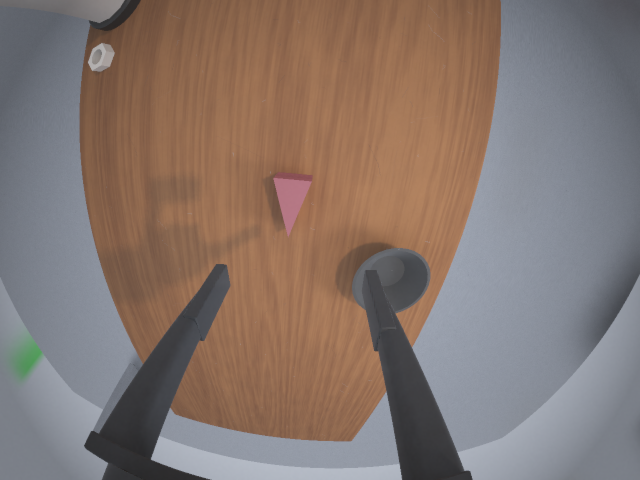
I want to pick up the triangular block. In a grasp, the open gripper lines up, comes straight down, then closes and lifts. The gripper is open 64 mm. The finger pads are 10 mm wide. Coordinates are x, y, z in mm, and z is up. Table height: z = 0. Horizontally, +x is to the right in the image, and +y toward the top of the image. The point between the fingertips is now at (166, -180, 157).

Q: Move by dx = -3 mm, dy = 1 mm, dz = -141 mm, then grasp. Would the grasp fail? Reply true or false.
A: false

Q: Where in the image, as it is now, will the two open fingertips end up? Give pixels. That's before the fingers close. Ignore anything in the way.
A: (273, 194) and (338, 196)
